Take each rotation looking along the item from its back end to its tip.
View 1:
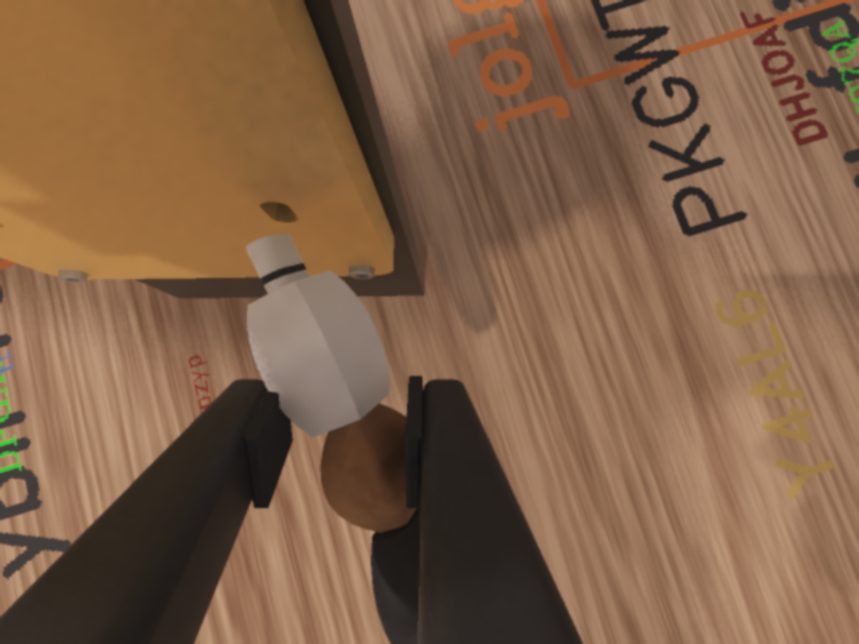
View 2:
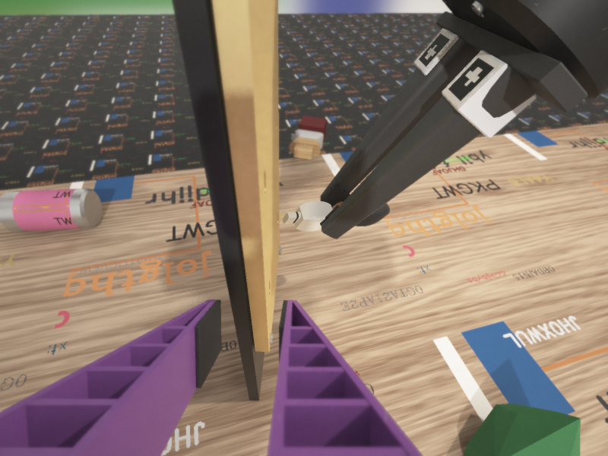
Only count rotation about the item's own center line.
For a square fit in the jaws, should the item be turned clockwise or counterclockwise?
clockwise

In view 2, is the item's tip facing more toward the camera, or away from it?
toward

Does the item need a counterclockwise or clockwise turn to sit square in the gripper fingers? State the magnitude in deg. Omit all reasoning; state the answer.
clockwise, 20°
